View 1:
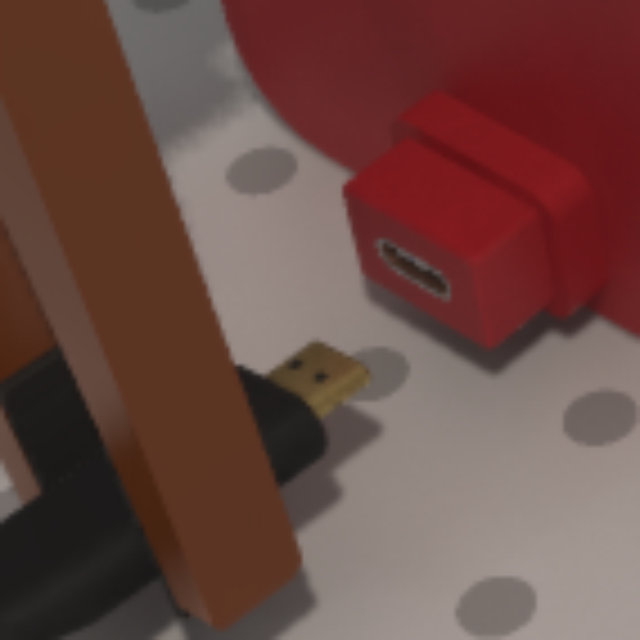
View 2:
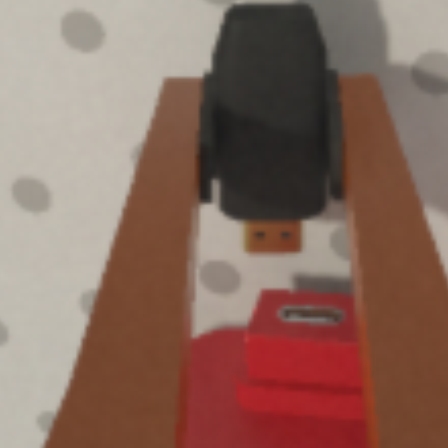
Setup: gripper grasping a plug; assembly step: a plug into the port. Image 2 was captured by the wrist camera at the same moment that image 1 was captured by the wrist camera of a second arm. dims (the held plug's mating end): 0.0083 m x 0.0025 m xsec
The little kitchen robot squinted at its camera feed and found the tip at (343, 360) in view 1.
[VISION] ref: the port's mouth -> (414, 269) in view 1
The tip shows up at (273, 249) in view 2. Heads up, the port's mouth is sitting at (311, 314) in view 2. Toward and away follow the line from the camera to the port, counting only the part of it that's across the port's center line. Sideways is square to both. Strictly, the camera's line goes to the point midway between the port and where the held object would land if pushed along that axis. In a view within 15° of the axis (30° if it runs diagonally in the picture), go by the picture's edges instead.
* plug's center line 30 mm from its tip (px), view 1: (52, 568)
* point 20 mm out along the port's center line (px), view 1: (241, 402)
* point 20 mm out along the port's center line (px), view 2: (304, 199)
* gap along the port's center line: 12.2 mm
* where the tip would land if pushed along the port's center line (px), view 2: (278, 317)
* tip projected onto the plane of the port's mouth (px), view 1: (447, 279)

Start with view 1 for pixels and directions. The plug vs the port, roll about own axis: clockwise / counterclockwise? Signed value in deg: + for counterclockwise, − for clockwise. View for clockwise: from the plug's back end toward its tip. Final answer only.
13

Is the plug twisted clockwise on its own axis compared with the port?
no

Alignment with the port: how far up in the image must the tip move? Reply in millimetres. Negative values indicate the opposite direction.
2.5

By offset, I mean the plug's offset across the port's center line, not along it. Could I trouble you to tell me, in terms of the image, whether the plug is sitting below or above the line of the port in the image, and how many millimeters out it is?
Below, 2.5 mm

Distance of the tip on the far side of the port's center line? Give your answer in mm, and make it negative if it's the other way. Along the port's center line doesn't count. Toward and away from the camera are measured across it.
-3.9

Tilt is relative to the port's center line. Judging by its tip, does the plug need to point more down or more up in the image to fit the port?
up

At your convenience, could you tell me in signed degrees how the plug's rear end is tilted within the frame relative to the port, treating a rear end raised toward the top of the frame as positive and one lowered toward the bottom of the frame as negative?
+2°

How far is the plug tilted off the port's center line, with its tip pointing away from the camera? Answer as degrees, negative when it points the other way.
-2

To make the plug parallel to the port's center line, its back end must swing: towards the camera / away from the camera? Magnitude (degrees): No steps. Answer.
towards, 2 degrees

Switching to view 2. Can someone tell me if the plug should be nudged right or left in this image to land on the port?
It should be nudged right.

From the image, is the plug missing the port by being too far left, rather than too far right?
Yes
